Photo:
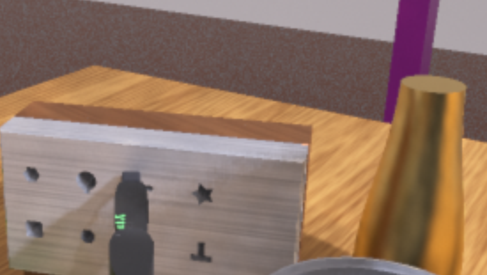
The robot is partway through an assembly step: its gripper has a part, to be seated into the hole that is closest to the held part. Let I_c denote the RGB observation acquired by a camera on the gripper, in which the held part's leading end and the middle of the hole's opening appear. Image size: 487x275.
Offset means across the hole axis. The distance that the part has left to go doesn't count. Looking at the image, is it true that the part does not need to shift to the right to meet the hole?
No
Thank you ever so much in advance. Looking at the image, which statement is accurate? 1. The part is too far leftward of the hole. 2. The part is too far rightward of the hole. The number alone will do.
1
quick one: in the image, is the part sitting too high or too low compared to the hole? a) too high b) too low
a
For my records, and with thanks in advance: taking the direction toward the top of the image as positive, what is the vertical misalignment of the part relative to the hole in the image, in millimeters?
+5 mm
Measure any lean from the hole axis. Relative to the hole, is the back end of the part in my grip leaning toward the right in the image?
Yes
